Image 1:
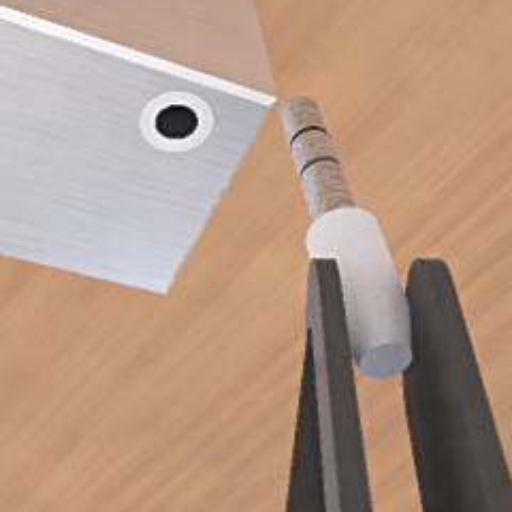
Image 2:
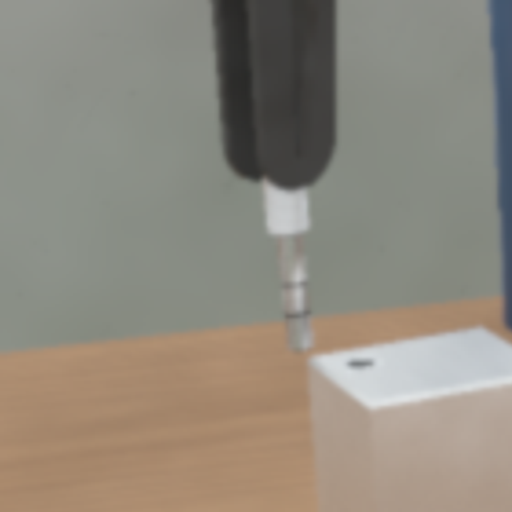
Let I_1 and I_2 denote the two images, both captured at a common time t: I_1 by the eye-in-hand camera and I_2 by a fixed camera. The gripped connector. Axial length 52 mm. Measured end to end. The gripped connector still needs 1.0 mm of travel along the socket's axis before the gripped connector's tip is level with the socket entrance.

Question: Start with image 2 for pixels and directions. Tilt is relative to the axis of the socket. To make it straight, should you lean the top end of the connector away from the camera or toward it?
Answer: toward
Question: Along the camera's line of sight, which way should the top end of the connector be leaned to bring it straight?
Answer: Toward the camera
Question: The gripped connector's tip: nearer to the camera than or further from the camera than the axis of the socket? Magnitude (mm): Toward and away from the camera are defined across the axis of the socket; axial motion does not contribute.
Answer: 13 mm further
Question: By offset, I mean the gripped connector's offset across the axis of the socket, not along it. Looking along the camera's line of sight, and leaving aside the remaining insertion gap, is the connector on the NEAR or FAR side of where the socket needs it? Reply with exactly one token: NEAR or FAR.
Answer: FAR
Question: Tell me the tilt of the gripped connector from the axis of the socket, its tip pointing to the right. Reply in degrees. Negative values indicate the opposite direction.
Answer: 1
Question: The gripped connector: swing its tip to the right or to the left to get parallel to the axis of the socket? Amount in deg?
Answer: 1° left
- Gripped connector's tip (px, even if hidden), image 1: [298, 109]
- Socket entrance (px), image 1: [176, 122]
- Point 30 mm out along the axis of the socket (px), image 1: [190, 250]
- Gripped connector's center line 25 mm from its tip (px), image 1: [333, 211]
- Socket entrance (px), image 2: [360, 363]
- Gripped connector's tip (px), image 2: [300, 350]
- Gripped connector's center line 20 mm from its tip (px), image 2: [292, 270]
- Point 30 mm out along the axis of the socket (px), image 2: [352, 241]
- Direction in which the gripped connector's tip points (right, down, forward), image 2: [0.13, 0.91, 0.40]
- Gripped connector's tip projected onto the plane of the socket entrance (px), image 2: [301, 354]
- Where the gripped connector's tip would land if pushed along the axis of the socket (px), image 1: [297, 105]
